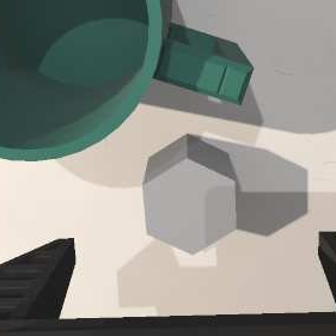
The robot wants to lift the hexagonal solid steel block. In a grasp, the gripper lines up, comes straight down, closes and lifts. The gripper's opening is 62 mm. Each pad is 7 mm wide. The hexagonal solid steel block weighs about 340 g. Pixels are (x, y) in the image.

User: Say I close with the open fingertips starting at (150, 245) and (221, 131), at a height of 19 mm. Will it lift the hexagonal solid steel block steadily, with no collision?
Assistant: Yes.
